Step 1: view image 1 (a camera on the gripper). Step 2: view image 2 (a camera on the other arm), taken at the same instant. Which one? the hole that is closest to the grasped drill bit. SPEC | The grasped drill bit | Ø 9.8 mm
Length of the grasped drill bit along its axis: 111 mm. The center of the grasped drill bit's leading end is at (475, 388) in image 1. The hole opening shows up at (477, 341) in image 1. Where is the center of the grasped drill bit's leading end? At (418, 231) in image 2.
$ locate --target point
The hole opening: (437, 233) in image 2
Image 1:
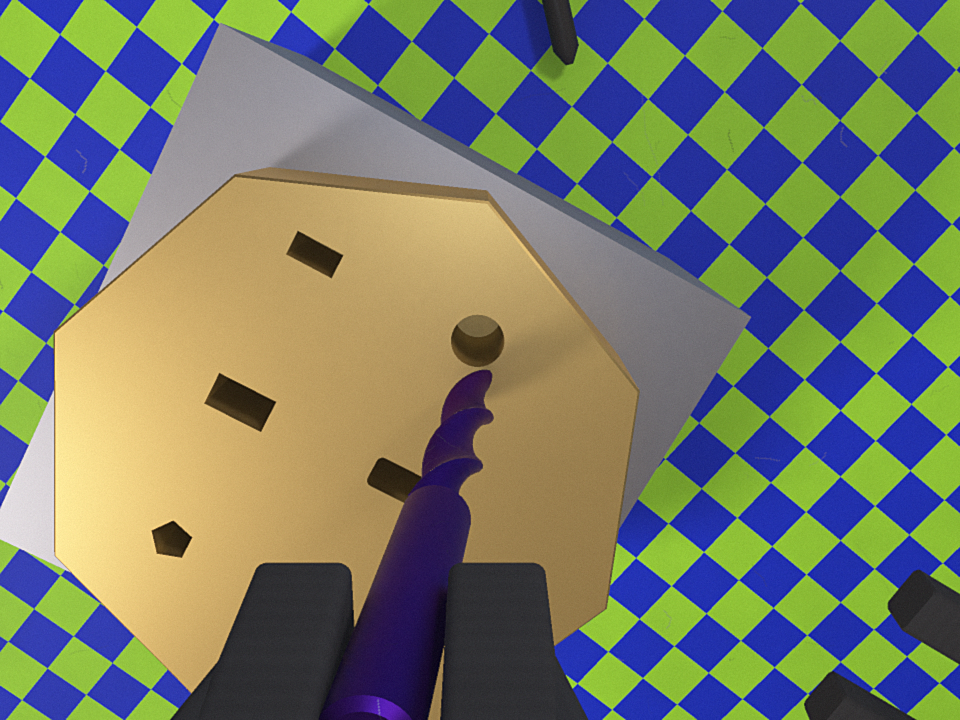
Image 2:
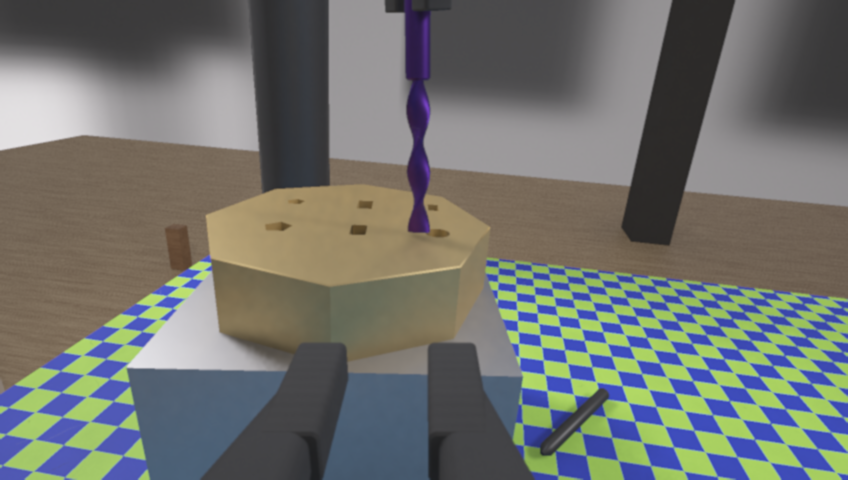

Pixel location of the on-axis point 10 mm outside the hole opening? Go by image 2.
(439, 211)
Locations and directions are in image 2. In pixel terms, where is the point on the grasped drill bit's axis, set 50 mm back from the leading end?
(418, 110)
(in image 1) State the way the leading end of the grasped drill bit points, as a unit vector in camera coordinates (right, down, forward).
[0.08, -0.26, 0.96]
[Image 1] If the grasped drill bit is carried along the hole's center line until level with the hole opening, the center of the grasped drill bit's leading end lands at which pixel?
(475, 386)
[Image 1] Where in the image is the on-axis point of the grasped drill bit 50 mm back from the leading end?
(446, 484)
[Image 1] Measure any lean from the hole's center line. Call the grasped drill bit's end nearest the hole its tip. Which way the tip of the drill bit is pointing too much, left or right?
It points too much to the right.
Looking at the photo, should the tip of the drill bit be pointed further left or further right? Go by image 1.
It should be pointed further left.
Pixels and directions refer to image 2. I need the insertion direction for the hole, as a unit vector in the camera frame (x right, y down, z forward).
[-0.06, 0.93, 0.37]
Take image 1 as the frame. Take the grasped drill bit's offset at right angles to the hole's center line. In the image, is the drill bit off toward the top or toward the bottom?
Bottom
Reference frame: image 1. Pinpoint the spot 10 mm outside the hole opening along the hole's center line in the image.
(477, 352)
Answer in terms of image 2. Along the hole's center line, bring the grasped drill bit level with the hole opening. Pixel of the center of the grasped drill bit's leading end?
(418, 235)
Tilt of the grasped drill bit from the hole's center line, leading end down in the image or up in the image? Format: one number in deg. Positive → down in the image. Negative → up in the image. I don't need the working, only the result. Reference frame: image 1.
-1.1
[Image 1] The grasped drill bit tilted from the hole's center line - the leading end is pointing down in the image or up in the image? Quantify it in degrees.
up, 1.1°
